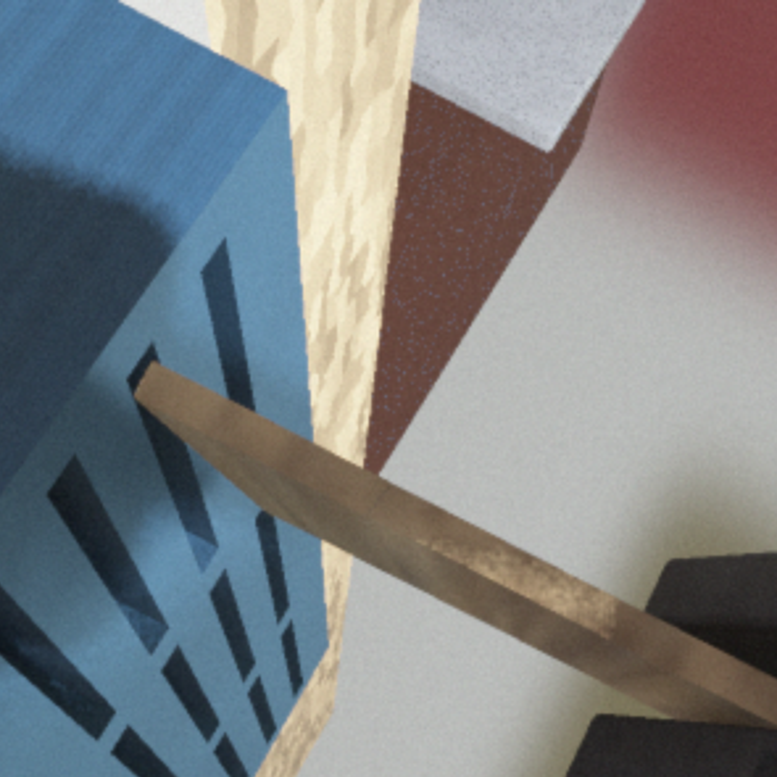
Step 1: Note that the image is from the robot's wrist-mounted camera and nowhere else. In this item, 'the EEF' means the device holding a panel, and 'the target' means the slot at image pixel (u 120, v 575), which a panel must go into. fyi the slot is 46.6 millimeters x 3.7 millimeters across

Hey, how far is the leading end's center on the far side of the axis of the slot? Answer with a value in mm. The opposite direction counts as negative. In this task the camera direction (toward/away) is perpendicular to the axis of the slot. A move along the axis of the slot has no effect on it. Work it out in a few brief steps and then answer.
Leading end at (219, 451), slot at (120, 575)
Gap along the axis ≈ 5.1 mm
Pushed straight in, it lands at (164, 423)
Its miss has a component of 33.9 px towards the camera
Scale that way ≈ 3.86 px/mm
Offset = 33.9 / 3.86 = 8.8 mm
Final answer: -8.8
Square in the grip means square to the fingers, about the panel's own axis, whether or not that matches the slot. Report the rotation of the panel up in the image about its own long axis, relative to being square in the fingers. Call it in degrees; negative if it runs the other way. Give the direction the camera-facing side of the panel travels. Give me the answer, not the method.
-14
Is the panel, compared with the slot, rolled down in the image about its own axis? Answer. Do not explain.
Yes
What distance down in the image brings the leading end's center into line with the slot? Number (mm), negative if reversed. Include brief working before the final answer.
Leading end at (219, 451), slot at (120, 575)
Gap along the axis ≈ 5.1 mm
Pushed straight in, it lands at (164, 423)
Its miss has a component of 154.6 px up in the image
Scale that way ≈ 11.53 px/mm
Offset = 154.6 / 11.53 = 13.4 mm
Final answer: 13.4
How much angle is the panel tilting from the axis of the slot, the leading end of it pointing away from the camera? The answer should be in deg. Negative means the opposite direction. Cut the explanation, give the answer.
0
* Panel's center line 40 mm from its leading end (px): (642, 667)
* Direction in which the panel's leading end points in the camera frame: [-0.89, -0.45, -0.04]
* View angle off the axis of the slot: 72 degrees
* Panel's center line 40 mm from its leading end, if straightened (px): (642, 668)
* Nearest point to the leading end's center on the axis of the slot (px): (171, 601)
